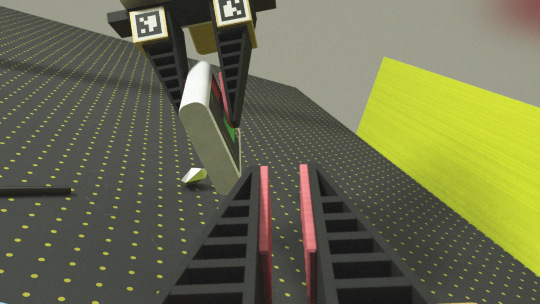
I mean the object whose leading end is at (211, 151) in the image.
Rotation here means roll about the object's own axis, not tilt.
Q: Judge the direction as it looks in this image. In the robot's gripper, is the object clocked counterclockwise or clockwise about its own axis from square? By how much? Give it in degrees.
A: Counterclockwise, 10°
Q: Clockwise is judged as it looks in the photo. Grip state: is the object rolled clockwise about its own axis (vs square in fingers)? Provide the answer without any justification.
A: No
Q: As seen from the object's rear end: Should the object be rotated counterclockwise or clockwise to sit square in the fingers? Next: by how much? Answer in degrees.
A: Counterclockwise, 10°
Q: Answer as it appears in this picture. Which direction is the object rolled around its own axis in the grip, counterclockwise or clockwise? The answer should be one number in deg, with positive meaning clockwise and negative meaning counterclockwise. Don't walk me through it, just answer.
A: -10
